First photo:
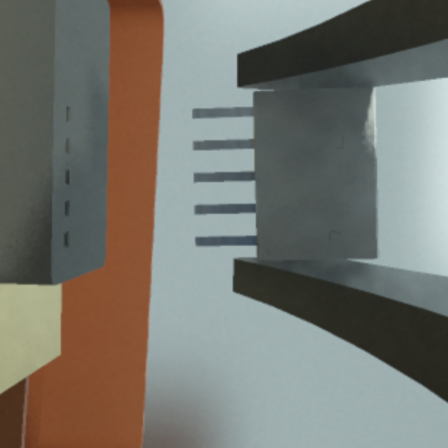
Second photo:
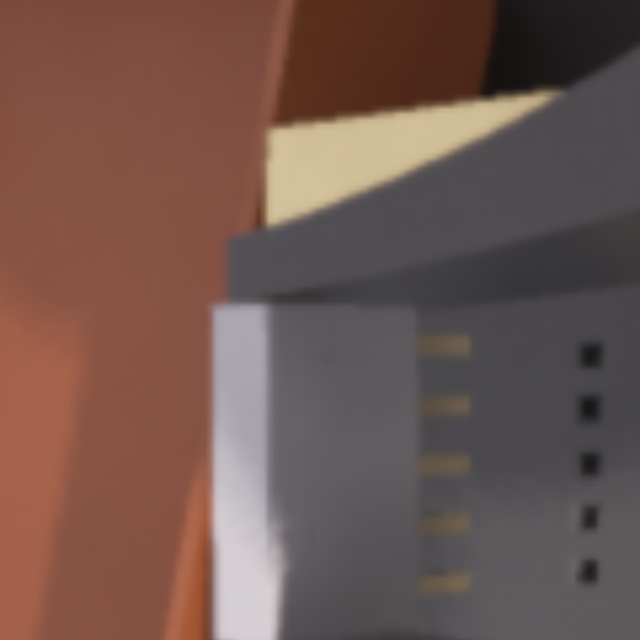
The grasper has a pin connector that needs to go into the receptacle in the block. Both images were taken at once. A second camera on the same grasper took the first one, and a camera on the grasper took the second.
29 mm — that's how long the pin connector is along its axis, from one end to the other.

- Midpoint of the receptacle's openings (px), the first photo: [67, 177]
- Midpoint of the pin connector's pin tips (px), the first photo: [194, 177]
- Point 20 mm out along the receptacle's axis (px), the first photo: [189, 179]
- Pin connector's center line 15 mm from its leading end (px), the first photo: [288, 175]
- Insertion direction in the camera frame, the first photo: [-0.99, -0.02, 0.15]
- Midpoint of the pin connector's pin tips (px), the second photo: [461, 463]
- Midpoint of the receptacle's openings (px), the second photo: [587, 463]
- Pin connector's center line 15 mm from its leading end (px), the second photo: [351, 469]
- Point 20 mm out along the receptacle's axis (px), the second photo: [459, 459]
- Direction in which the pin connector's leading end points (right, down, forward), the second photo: [0.72, -0.05, 0.70]
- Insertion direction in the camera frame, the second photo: [0.72, 0.00, 0.70]
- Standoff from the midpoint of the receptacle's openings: 20.9 mm
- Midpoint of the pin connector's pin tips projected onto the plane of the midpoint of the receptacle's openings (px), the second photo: [595, 466]
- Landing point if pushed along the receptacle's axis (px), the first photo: [66, 175]
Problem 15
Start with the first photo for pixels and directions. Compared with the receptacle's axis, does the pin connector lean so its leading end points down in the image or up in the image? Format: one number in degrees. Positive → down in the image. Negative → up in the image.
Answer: +3
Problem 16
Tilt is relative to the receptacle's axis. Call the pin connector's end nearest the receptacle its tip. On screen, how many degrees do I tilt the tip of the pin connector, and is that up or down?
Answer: 3°, up
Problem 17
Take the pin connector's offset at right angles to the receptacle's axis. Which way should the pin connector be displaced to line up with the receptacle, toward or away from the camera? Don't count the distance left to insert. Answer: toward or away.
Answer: away
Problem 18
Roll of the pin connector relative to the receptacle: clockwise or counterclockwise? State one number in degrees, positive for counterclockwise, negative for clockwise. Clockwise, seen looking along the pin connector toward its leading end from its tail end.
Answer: 0
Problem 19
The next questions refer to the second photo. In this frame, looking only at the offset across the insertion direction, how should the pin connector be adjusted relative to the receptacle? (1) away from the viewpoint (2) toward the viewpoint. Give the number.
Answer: 1
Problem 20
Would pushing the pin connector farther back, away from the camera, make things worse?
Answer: No
